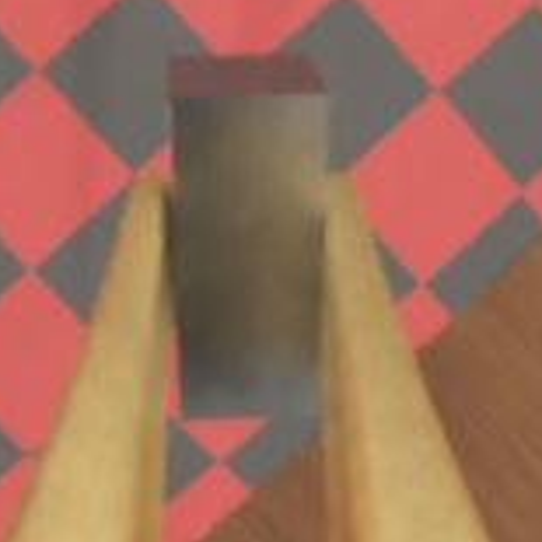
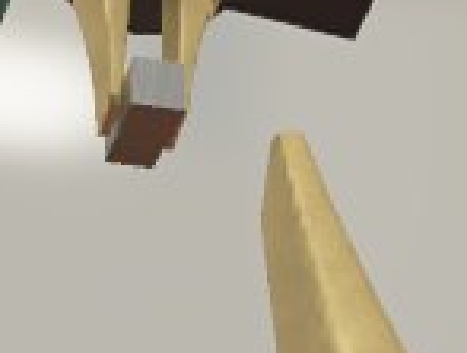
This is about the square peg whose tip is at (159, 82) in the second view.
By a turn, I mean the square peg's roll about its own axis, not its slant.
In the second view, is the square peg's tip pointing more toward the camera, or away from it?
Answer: toward

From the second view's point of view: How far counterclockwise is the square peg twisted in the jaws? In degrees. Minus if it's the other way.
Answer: 4.8
